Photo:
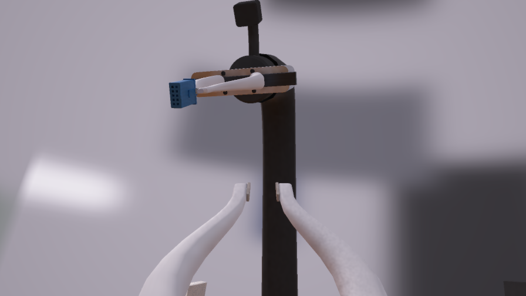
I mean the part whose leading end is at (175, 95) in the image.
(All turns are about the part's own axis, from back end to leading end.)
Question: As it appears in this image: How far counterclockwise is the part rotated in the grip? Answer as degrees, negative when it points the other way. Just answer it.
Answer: -4
